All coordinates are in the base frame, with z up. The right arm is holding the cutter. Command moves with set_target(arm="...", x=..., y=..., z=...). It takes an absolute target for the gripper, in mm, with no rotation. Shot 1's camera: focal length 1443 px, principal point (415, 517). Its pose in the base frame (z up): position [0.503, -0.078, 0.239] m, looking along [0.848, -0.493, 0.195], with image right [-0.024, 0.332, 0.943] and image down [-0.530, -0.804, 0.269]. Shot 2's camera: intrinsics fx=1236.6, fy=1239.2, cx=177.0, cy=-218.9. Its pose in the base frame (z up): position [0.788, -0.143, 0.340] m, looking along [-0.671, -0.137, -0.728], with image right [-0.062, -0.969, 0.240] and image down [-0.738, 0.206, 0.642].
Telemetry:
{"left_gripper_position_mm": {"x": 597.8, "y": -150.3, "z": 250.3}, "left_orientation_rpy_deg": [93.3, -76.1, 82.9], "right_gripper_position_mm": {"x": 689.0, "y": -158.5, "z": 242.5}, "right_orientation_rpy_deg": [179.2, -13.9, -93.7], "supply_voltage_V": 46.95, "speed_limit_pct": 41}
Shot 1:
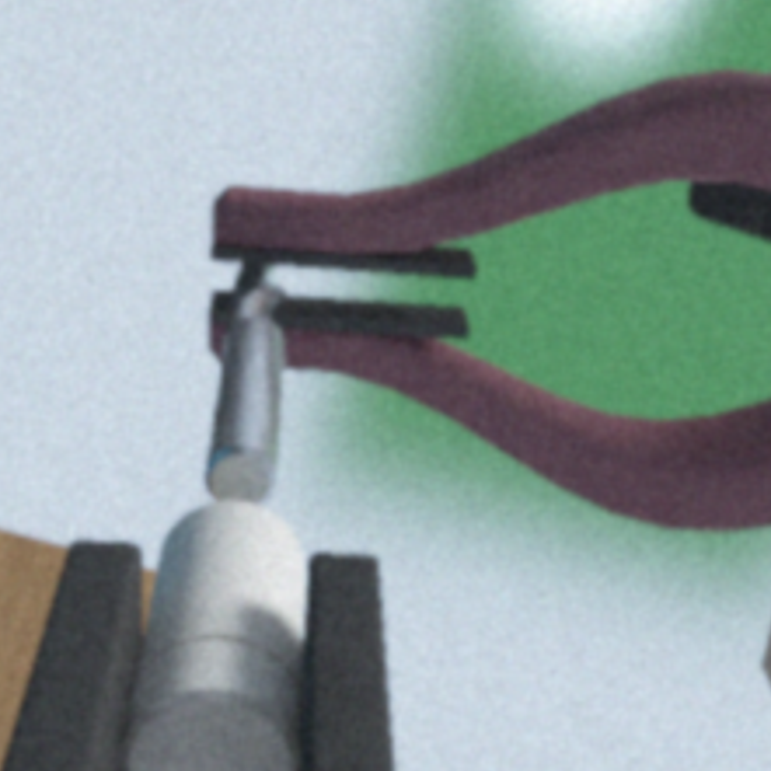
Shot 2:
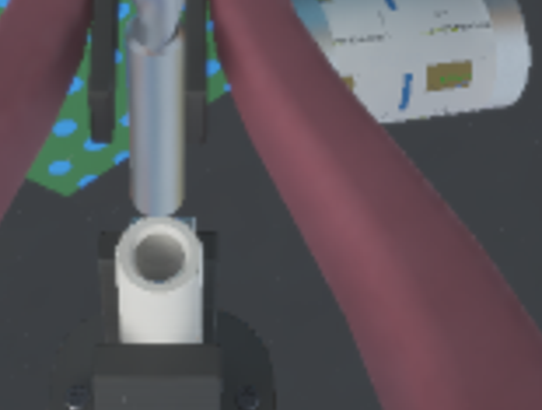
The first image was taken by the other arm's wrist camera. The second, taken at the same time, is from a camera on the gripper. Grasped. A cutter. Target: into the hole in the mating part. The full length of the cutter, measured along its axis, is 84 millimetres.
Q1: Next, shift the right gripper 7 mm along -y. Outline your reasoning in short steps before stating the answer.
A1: Now at {"x": 689.0, "y": -158.5, "z": 242.5}
Move by {"x": 0.0, "y": -7.0, "z": 0.0}
x: 689.0 + 0.0 = 689.0
y: -158.5 - 7.0 = -165.5
z: 242.5 + 0.0 = 242.5
So: set_target(arm="right", x=689.0, y=-165.5, z=242.5)
